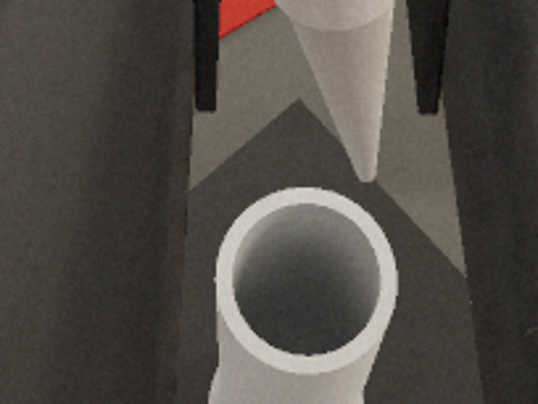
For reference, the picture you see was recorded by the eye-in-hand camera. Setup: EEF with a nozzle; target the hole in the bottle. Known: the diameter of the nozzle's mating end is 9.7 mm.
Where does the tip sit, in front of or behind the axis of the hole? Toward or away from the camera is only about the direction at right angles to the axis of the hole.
behind

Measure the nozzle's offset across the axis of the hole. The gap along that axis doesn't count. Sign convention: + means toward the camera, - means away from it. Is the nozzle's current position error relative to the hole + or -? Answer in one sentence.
The error is -.

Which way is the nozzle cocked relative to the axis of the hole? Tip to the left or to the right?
right

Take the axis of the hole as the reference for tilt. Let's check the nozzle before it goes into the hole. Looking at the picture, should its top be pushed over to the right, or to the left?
Right

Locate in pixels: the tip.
(366, 173)

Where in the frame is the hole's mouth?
(306, 277)

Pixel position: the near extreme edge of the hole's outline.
(290, 353)

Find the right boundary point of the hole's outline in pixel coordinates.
(379, 295)

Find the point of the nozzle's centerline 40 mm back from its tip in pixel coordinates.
(342, 17)

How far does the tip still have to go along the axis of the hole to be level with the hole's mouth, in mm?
Can't tell exactly from nearly end-on: probably 0 to 9 mm. A look from the side would help.

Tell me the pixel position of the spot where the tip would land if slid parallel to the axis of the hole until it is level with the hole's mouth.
(361, 192)
